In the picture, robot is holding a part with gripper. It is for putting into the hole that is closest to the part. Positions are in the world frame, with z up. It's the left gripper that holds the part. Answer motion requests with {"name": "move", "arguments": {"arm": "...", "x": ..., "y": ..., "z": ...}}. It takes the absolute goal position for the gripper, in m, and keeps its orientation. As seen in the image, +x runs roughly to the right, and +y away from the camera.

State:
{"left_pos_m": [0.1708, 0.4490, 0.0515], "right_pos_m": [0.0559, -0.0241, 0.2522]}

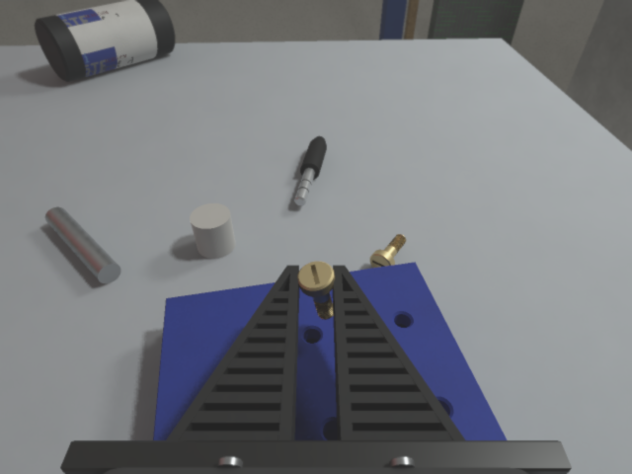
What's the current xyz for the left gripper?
[0.1708, 0.4490, 0.0515]
